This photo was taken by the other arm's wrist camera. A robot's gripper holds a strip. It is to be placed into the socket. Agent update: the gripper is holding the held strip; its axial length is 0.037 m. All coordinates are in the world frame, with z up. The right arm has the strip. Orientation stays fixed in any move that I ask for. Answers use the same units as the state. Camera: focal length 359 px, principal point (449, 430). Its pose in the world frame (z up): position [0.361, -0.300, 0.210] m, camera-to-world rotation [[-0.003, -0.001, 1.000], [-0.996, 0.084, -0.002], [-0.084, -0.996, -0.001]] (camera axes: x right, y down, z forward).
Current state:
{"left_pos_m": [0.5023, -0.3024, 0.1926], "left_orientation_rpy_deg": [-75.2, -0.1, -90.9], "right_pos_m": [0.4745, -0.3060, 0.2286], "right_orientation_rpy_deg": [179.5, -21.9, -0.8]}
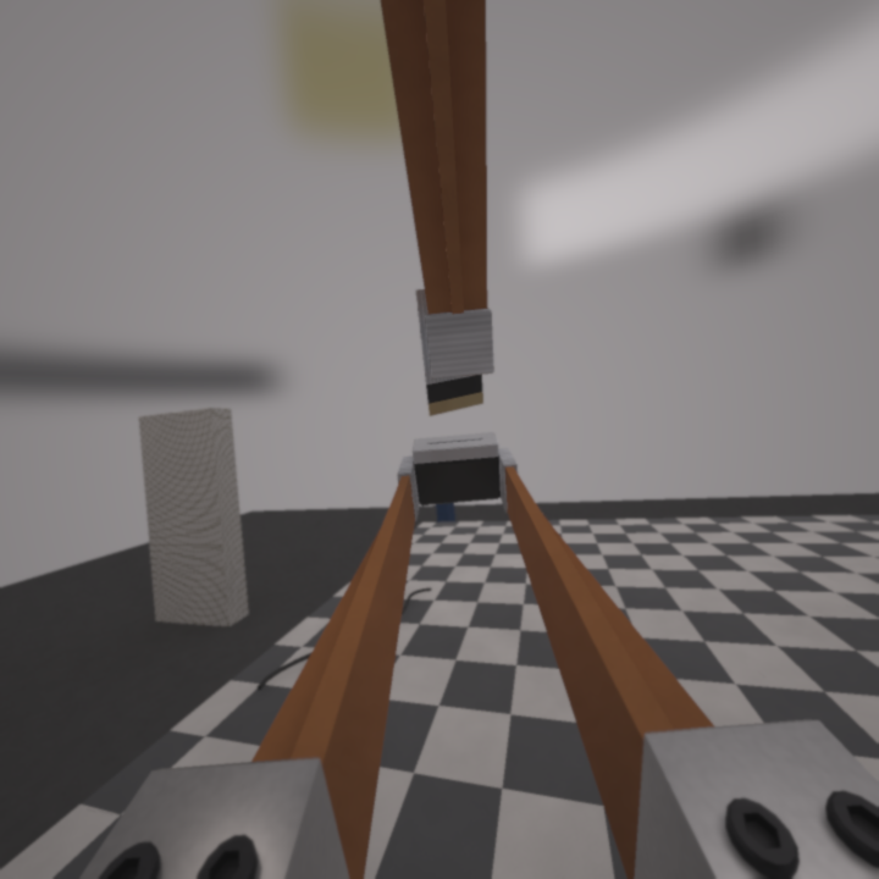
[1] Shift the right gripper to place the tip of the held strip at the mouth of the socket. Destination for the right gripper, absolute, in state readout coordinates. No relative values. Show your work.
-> Now at [0.4745, -0.3060, 0.2286]
Move by [0.0175, 0.0015, -0.0107]
x: 0.4745 + 0.0175 = 0.4920
y: -0.3060 + 0.0015 = -0.3045
z: 0.2286 - 0.0107 = 0.2179
Answer: [0.4920, -0.3045, 0.2179]
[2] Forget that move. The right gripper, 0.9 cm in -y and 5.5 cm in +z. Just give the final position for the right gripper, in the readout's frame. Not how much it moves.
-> [0.4745, -0.3150, 0.2836]
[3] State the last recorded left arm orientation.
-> [-75.2, -0.1, -90.9]
